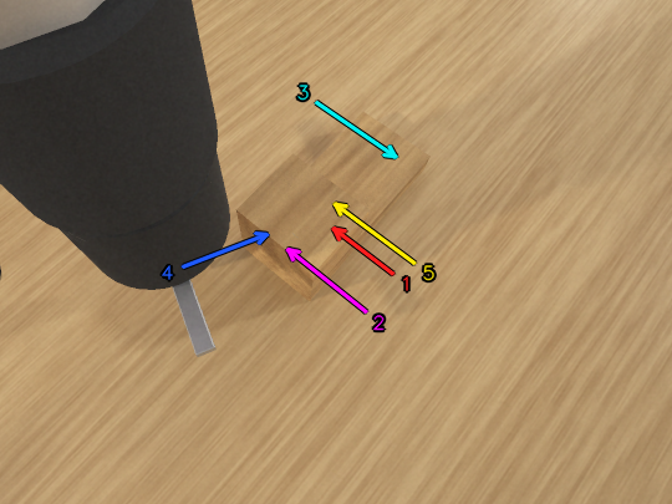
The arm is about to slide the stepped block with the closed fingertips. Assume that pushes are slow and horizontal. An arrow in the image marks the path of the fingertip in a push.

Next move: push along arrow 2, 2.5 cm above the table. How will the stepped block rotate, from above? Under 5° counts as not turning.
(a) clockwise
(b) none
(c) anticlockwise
a
